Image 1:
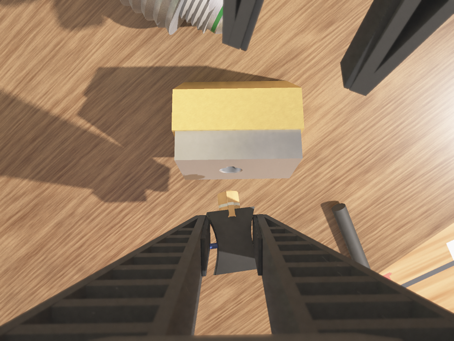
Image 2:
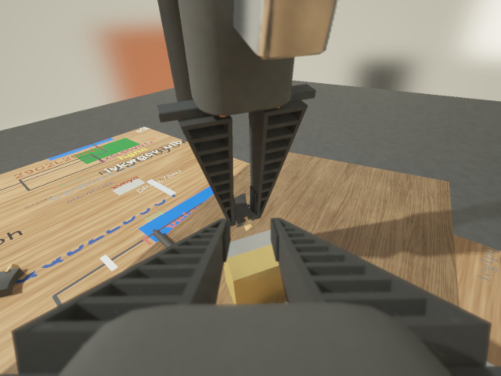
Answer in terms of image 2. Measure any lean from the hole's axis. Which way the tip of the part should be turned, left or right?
It should be turned to the left.

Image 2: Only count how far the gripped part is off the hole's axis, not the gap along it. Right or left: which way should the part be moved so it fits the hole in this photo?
left

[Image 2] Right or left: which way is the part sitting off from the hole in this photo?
right

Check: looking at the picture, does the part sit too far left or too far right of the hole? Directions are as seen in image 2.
Too far right
